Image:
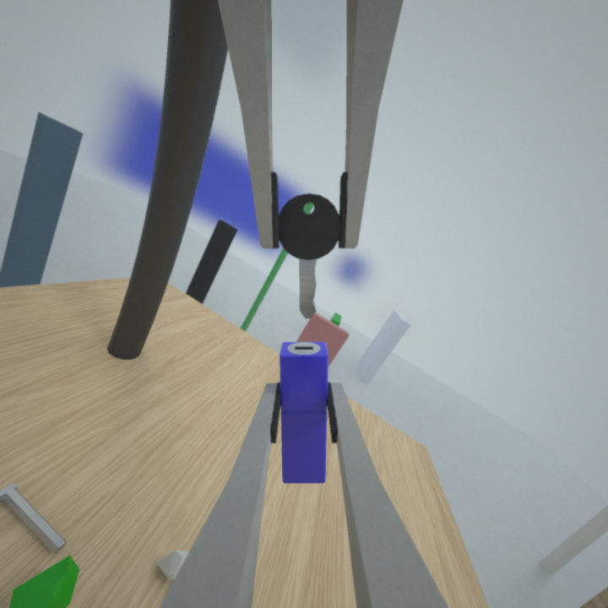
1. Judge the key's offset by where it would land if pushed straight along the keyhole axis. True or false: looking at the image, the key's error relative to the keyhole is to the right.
True

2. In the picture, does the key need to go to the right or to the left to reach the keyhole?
It needs to go to the left.
